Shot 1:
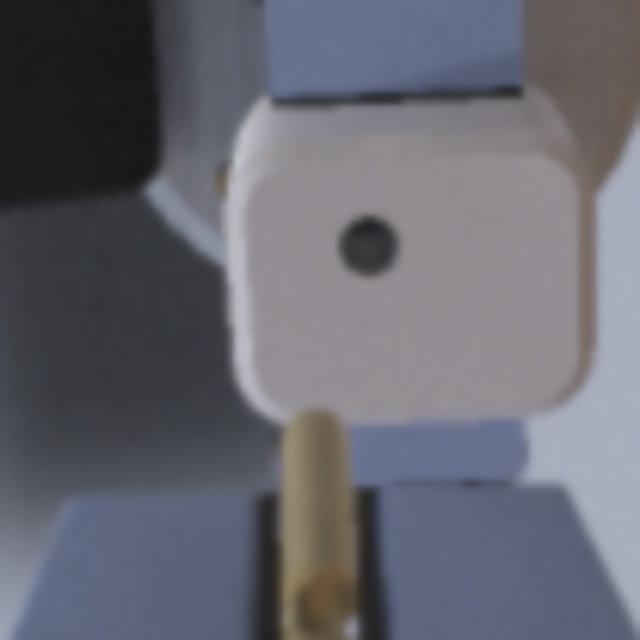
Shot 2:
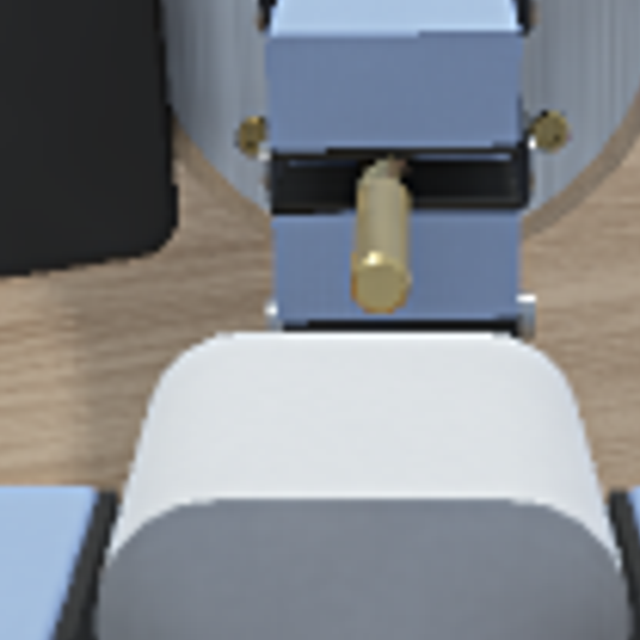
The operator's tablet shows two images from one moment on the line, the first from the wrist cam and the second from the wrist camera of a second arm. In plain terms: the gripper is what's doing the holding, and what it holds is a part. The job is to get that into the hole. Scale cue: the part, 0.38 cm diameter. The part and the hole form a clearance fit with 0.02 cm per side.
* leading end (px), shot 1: [316, 437]
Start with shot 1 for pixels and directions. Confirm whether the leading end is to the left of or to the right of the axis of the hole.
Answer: left
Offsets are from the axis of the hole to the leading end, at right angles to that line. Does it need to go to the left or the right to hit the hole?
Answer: right
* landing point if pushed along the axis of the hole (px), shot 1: [319, 306]
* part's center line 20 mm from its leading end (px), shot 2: [382, 211]
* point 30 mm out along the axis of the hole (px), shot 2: [314, 334]
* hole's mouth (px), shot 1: [369, 246]
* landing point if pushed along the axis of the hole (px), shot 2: [384, 446]
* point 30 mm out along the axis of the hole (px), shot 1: [378, 376]
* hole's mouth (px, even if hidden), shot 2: [302, 516]
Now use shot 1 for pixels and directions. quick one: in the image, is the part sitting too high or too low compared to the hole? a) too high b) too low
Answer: b
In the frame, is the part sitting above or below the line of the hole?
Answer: Below
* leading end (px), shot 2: [380, 286]
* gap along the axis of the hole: 28.0 mm
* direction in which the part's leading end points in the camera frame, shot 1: [-0.02, -0.42, 0.91]
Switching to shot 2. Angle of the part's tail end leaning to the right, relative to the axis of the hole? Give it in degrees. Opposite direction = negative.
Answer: 1
